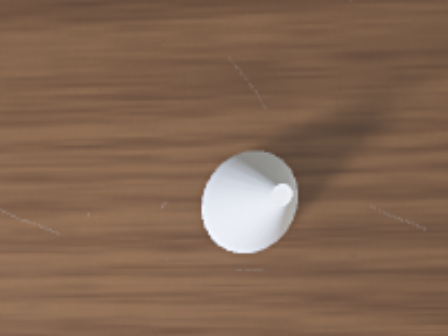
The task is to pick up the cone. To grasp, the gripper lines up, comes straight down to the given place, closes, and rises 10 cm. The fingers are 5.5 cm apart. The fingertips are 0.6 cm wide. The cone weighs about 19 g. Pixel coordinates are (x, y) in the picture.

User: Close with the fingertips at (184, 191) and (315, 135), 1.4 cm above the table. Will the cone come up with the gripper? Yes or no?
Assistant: No
